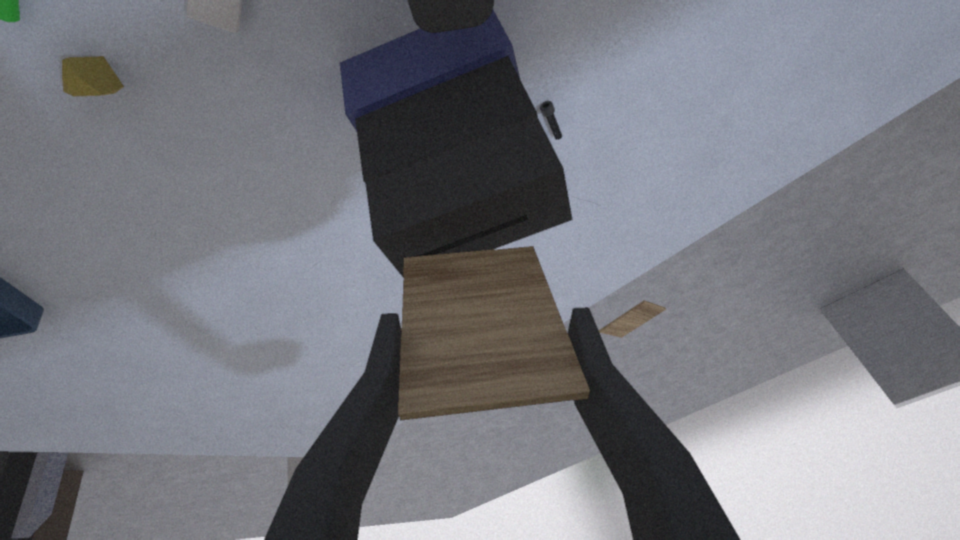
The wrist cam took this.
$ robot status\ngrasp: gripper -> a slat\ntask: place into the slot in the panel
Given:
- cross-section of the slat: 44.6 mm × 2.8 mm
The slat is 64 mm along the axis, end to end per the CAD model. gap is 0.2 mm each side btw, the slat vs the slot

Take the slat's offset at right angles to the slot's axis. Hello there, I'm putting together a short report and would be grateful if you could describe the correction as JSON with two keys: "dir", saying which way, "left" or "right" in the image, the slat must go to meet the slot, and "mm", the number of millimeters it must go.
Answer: {"dir": "right", "mm": 1.1}

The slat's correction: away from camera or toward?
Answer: Away from the camera.

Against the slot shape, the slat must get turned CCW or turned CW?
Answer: CCW

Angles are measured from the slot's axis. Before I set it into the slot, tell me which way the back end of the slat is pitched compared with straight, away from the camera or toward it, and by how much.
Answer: Toward the camera by 20°

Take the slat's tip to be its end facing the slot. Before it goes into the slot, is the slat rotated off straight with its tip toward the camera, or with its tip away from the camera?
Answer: It's rotated with its tip away from the camera.

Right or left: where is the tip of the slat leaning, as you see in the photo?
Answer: right

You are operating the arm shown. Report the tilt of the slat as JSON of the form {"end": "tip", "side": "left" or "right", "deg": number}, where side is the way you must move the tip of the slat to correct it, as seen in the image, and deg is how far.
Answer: {"end": "tip", "side": "left", "deg": 3}

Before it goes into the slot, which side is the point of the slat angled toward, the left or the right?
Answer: It's angled toward the right.
